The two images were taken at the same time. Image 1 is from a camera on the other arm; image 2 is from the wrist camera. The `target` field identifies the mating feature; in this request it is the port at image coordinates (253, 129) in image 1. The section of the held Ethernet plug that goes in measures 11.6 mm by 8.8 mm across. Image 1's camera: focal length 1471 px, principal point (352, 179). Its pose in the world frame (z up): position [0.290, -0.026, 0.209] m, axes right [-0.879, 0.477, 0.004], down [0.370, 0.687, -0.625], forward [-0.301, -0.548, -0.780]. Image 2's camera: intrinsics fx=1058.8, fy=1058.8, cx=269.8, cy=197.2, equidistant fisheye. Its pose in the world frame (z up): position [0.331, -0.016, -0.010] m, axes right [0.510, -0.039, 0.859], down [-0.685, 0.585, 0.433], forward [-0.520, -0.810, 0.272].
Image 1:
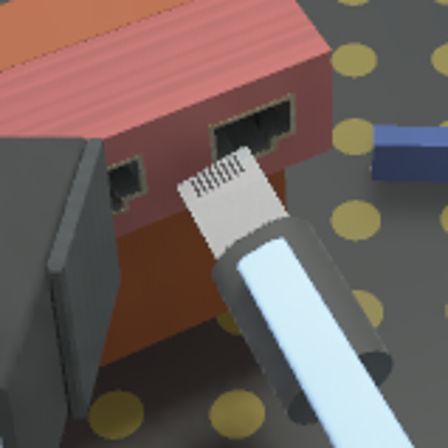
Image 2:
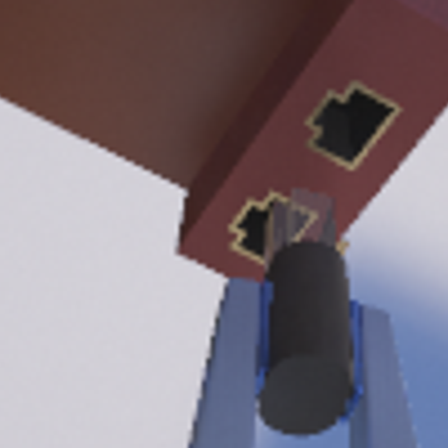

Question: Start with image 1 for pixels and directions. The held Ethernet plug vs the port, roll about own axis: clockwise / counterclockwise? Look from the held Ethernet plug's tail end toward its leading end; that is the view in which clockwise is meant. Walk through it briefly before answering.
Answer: Across its leading end, its midline runs from (183, 197) to (252, 156)
Matched to the port, that would run from (181, 191) to (254, 162)
So it's rolled about 16° counterclockwise
Answer: Counterclockwise
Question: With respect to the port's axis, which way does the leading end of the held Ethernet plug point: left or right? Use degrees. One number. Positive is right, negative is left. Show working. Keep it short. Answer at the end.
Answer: Leading end at (218, 176)
10 mm back along its center line: (246, 225)
If it were straight, that would be at (248, 225)
The difference has a component of 1.7 px left
At about 7.1 px/mm, that's 1.7 / 7.1 = 0.2 mm
Its tail end leans asin(0.2 / 10) = 1° that way, so its leading end points right
Answer: +1
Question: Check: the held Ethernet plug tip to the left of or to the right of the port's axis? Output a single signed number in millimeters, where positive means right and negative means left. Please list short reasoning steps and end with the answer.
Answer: Leading end at (218, 176), port at (253, 129)
Gap along the axis ≈ 6.2 mm
Pushed straight in, it lands at (200, 147)
Its miss has a component of 54.3 px left
Scale that way ≈ 6.75 px/mm
Offset = 54.3 / 6.75 = 8.0 mm
Answer: -8.0
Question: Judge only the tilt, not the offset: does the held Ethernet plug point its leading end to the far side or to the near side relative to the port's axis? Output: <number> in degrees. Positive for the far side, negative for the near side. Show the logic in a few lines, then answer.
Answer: Leading end at (218, 176)
10 mm back along its center line: (246, 225)
If it were straight, that would be at (248, 225)
The difference has a component of 0.5 px to the near side
At about 3.96 px/mm, that's 0.5 / 3.96 = 0.1 mm
Its tail end leans asin(0.1 / 10) = 1° that way, so its leading end points to the far side
Answer: +1
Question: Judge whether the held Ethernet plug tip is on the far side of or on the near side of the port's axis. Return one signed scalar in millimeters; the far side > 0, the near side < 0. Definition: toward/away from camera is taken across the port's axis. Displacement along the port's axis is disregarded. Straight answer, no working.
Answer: -3.2
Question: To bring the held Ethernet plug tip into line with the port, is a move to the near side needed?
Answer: No
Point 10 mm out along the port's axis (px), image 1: (283, 175)
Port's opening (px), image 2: (273, 231)
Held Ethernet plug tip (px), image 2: (303, 220)
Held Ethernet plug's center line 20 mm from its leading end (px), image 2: (304, 301)
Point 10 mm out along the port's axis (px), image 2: (271, 268)
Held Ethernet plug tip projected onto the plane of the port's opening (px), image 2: (304, 197)
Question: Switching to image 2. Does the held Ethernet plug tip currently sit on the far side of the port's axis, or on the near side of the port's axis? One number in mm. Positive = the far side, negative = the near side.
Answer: -7.2
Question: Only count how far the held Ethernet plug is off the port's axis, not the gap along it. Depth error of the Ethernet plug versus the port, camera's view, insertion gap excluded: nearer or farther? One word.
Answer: nearer
